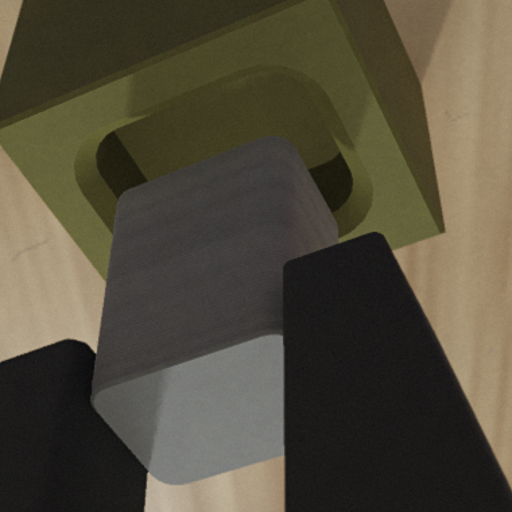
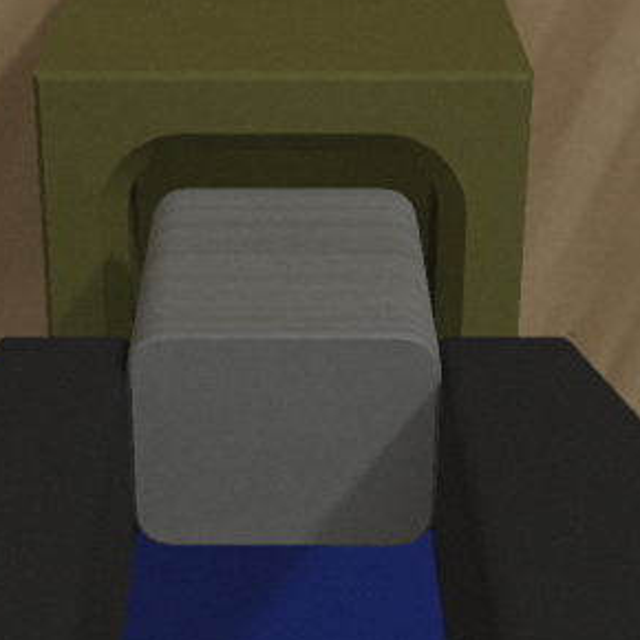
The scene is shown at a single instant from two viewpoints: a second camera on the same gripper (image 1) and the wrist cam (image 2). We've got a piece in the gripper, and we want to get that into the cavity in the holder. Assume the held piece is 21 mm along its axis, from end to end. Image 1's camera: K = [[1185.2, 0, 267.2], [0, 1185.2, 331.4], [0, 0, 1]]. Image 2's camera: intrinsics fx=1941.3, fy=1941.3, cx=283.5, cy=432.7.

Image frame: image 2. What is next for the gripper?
It's lined up and straight, so guide it straight in.
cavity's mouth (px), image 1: (225, 185)
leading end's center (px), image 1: (228, 215)
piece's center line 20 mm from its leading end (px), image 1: (222, 399)
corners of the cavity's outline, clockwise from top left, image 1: (76, 155), (291, 68), (367, 213), (168, 284)
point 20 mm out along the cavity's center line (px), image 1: (218, 360)
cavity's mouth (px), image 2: (283, 279)
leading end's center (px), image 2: (284, 282)
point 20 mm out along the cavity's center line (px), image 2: (282, 423)
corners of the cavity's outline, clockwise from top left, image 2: (123, 158), (442, 158), (433, 393), (132, 393)
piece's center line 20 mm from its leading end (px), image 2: (283, 431)
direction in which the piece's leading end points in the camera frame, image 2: [0.00, -0.45, 0.89]
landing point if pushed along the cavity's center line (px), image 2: (284, 265)
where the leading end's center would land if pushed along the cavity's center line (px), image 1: (229, 193)
